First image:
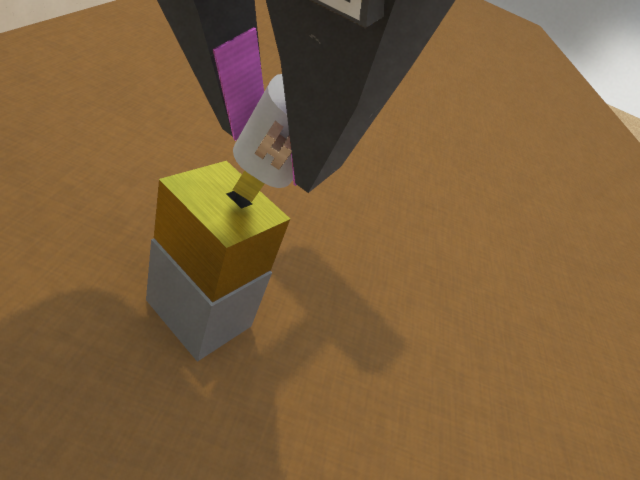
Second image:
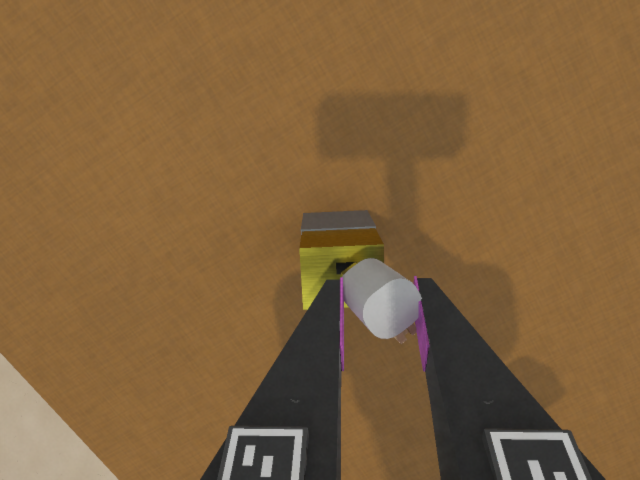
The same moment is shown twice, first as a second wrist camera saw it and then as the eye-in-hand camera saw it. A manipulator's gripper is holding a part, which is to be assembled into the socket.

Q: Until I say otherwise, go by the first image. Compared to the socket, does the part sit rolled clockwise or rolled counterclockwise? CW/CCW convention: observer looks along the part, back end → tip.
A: counterclockwise

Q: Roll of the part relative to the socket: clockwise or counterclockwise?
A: counterclockwise

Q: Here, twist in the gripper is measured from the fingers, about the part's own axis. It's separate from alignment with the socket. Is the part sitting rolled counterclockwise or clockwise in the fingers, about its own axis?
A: counterclockwise

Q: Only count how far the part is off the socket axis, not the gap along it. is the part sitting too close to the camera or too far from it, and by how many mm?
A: too close to the camera, 1 mm

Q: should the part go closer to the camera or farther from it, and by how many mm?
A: farther from the camera, 1 mm

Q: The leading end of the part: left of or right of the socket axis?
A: right

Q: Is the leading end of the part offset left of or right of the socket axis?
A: right

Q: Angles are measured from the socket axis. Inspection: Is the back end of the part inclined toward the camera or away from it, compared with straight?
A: The back end is inclined 9.2° toward the camera.

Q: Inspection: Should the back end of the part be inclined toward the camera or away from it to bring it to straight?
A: The back end should be inclined 9.2° away from the camera.
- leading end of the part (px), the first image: (244, 192)
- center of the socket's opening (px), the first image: (239, 198)
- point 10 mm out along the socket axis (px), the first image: (245, 173)
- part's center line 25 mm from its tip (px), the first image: (281, 136)
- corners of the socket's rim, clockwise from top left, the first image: (225, 193), (237, 189), (253, 204), (241, 208)
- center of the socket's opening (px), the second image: (346, 268)
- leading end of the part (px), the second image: (350, 271)
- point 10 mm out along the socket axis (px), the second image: (348, 277)
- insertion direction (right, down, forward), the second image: [-0.01, -0.28, 0.96]
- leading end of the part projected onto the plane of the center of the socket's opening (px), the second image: (349, 268)
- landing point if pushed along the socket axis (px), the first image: (241, 201)
